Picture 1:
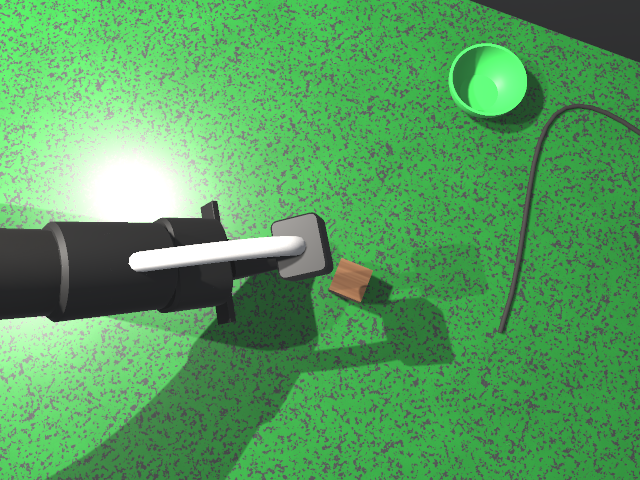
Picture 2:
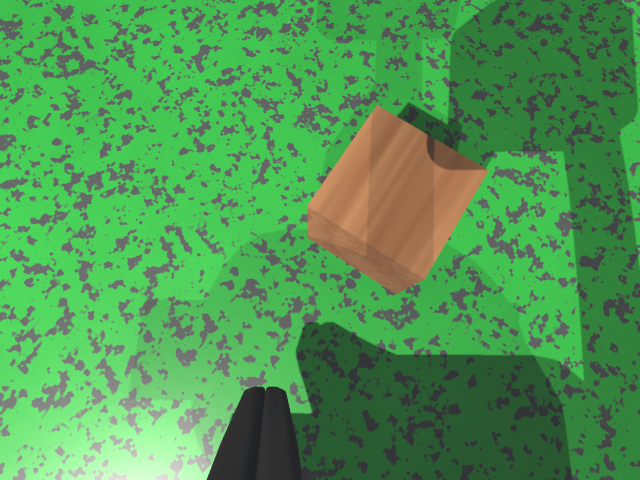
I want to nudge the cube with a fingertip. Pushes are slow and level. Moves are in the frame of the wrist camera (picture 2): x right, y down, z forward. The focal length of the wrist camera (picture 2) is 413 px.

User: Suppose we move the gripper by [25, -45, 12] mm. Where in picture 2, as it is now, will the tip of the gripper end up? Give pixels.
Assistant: [367, 207]

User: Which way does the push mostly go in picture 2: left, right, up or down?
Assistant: up

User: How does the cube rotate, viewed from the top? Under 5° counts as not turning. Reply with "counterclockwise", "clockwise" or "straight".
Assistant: clockwise

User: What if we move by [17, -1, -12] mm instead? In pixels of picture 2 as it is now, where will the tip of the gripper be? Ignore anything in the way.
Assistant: [341, 413]
